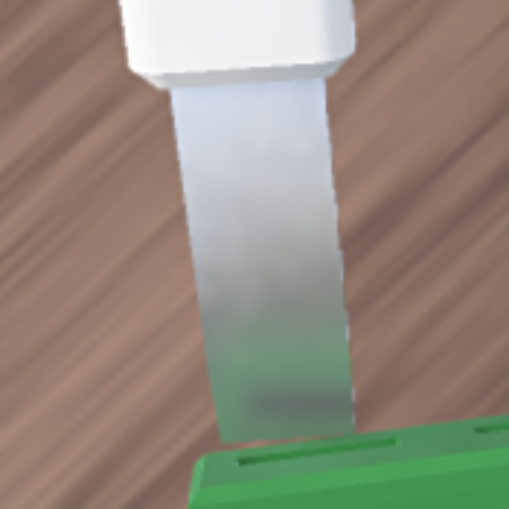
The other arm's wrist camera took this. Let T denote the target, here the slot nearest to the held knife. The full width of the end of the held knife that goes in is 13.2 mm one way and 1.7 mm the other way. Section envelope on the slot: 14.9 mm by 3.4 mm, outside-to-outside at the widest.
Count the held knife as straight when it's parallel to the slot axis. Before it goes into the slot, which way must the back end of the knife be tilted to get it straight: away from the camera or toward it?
The back end must be tilted 19.9° away from the camera.

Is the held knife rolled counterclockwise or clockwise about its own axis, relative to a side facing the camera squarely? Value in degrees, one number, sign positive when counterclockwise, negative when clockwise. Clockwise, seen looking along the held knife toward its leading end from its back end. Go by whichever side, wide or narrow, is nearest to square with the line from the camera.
-7.3

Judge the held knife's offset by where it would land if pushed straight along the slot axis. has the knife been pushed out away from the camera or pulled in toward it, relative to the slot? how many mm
pushed out away from the camera, 5 mm

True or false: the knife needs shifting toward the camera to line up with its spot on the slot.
True

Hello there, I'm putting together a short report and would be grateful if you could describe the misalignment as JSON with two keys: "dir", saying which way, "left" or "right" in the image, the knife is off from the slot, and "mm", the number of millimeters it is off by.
{"dir": "left", "mm": 3}

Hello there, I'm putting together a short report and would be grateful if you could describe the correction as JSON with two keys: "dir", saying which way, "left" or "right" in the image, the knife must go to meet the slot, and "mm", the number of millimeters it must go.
{"dir": "right", "mm": 3}

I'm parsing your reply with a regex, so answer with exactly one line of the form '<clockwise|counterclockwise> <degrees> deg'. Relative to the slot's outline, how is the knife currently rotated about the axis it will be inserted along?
clockwise 7.5 deg
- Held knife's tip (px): [288, 436]
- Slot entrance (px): [318, 451]
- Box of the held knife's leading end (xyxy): [221, 429, 354, 443]
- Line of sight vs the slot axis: 78.8°
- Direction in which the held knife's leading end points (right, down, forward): [0.06, 0.93, 0.35]

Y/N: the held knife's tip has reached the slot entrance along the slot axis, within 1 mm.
Yes
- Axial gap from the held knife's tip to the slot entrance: 1 mm
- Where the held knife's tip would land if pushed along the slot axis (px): [289, 444]
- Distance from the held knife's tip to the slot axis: 6 mm
